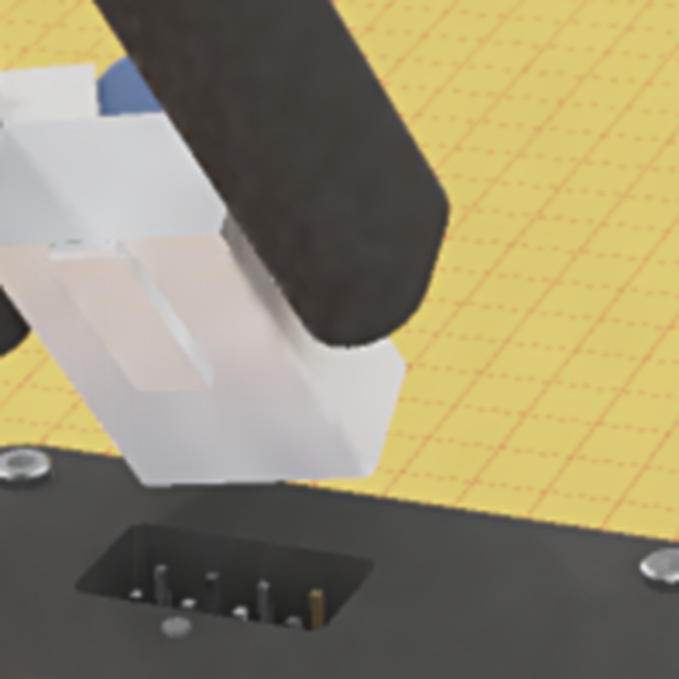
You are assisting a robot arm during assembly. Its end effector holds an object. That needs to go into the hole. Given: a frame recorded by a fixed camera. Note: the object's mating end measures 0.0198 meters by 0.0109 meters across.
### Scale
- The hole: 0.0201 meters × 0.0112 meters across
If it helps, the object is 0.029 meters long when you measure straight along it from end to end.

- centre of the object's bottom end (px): (273, 424)
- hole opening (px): (224, 575)
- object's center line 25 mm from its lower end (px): (133, 216)
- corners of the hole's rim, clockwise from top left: (133, 521), (381, 560), (320, 632), (68, 590)
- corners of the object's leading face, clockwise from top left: (176, 371), (410, 360), (374, 480), (138, 487)
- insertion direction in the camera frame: [0.09, 0.88, 0.46]
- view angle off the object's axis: 45°
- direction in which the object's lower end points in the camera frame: [0.44, 0.58, 0.68]
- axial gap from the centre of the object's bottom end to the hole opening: 6.4 mm
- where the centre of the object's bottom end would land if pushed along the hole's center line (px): (278, 500)

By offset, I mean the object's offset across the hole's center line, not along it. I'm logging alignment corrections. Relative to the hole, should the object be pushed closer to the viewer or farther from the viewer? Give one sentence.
It should be pushed closer to the viewer.

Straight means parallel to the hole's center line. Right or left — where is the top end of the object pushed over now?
It is pushed over to the left.

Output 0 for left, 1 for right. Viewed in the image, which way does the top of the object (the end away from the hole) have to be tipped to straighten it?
1

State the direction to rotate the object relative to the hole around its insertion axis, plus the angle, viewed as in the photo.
clockwise, 3°

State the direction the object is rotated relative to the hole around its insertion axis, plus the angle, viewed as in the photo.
counterclockwise, 3°

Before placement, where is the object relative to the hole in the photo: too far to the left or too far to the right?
It's too far to the right.

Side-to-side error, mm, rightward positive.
4.4 mm

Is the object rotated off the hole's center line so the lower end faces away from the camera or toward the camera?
away

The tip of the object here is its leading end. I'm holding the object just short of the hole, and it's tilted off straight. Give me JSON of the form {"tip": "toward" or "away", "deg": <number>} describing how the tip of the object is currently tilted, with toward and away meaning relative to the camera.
{"tip": "away", "deg": 22}
